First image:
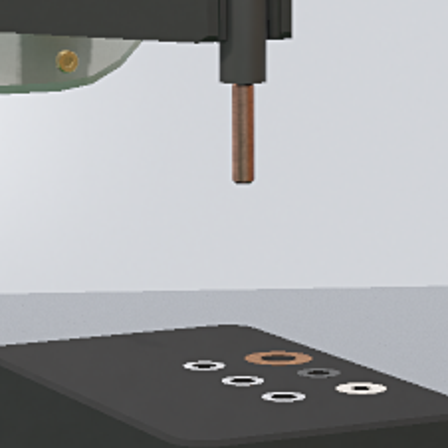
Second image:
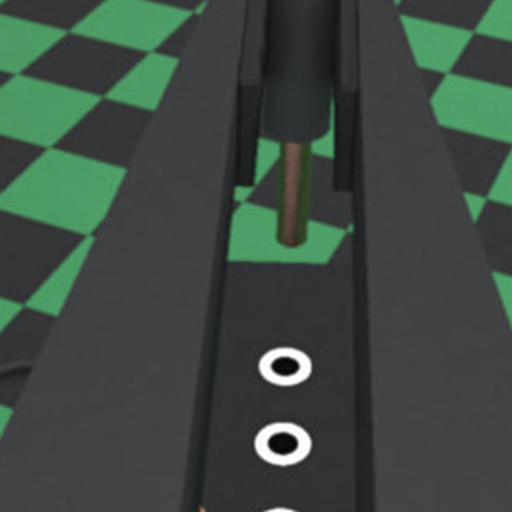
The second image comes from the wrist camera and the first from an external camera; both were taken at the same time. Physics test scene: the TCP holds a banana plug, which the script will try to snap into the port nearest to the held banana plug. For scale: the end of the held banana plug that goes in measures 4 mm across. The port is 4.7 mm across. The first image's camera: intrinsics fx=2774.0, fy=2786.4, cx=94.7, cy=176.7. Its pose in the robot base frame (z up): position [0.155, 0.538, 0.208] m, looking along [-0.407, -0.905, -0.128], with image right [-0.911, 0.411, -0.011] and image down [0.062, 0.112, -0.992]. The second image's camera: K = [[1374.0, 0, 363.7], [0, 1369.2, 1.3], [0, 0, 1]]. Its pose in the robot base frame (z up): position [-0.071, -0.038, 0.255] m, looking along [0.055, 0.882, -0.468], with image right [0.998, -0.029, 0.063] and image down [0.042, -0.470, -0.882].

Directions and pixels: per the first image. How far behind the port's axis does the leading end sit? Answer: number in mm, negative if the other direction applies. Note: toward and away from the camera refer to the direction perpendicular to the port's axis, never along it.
-0.1
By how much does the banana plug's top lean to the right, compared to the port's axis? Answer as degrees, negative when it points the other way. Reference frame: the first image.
0
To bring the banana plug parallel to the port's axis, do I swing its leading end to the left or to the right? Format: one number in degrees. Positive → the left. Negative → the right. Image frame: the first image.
0
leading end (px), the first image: [243, 183]
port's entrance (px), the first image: [242, 380]
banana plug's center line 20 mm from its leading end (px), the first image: [242, 70]
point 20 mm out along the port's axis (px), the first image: [242, 270]
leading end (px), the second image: [291, 241]
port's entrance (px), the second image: [283, 443]
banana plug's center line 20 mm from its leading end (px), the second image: [297, 110]
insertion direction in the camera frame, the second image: [-0.06, 0.88, 0.47]
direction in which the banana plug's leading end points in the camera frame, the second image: [-0.06, 0.88, 0.47]
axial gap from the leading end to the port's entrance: 35.6 mm
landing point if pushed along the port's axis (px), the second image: [281, 442]
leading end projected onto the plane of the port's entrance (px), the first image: [244, 381]
